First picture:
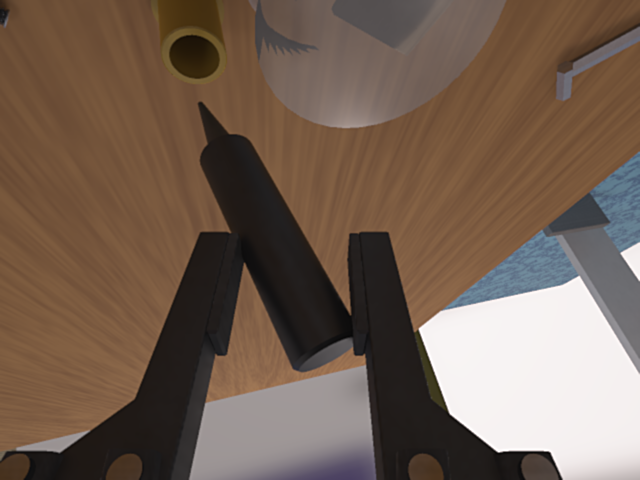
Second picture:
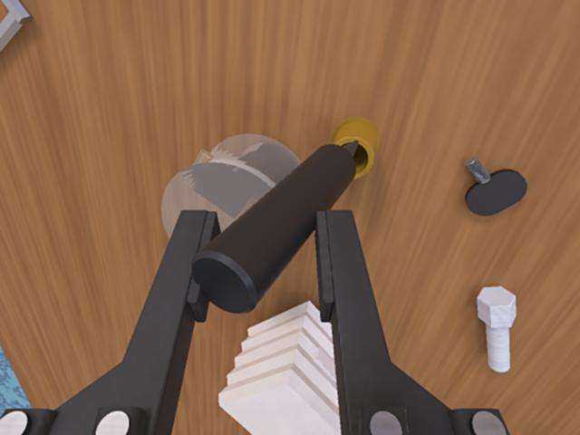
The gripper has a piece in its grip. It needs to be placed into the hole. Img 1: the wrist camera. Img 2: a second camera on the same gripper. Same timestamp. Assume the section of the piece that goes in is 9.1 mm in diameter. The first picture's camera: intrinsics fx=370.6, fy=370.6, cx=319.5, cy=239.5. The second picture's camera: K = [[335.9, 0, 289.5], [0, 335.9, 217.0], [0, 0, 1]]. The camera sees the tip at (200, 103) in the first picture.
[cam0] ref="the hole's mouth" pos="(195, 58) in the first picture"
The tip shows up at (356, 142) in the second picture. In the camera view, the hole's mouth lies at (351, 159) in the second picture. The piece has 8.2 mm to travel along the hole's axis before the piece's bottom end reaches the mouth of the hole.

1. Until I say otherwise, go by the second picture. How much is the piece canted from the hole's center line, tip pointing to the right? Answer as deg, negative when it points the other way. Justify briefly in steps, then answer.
Tip at (356, 142)
50 mm back along its center line: (302, 199)
If it were straight, that would be at (344, 197)
The difference has a component of 40.5 px to the left
At about 3.64 px/mm, that's 40.5 / 3.64 = 11.1 mm
Its tail end leans asin(11.1 / 50) = 13° that way, so its tip points to the right
=> 13
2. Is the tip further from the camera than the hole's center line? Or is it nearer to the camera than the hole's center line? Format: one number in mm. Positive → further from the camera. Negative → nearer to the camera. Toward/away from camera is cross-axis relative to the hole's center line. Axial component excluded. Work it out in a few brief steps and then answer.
The second picture: tip at (356, 142), hole at (351, 159)
The first picture: tip at (200, 103), hole at (195, 58)
Let g be the gap along the axis, d the offset away from the second picture's camera, and s the offset to the right in the second picture
s ≈ 0.6 mm
In the second picture it looks -6.8 mm out along the axis: 0.34 g + 0.94 d - 0.01 s = -6.8
In the first picture it looks 13.1 mm out along the axis: 0.57 g - 0.82 d + 0.04 s = 13.1
Solving: g = 8.2 mm, d = -10.2 mm
=> -10.2
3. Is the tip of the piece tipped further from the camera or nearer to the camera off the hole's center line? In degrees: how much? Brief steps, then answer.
Tip at (356, 142)
50 mm back along its center line: (302, 199)
If it were straight, that would be at (344, 197)
The difference has a component of 13.7 px further from the camera
At about 3.24 px/mm, that's 13.7 / 3.24 = 4.2 mm
Its tail end leans asin(4.2 / 50) = 5° that way, so its tip points nearer to the camera
=> 5° nearer
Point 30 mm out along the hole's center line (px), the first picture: (204, 129)
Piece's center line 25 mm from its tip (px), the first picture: (226, 155)
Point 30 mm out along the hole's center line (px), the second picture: (344, 187)
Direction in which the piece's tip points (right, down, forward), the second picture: [0.45, -0.49, 0.74]
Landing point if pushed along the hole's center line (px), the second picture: (357, 136)
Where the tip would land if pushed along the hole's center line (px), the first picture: (198, 86)
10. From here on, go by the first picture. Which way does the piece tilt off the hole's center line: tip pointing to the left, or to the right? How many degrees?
13° left
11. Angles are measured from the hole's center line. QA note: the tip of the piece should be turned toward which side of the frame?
Right
